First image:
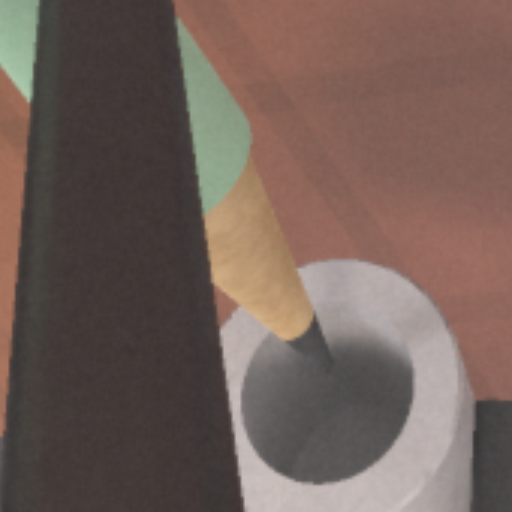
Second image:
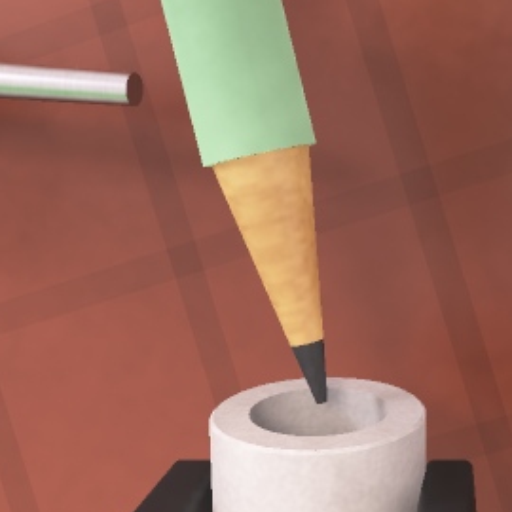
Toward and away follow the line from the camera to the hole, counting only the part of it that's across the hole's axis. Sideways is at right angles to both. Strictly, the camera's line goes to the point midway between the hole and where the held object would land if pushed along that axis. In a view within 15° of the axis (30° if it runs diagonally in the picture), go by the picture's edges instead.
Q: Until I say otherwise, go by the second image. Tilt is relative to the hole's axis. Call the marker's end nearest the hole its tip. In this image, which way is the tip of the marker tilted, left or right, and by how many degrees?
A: Right, 12.8 degrees

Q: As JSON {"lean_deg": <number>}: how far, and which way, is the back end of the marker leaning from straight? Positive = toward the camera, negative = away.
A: {"lean_deg": -9.8}

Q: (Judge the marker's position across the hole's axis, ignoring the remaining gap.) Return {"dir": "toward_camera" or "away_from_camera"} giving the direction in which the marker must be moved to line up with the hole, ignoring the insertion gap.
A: {"dir": "toward_camera"}

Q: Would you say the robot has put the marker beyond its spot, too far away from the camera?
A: Yes

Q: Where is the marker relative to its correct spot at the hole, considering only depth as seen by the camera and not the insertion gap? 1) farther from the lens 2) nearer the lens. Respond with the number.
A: 1
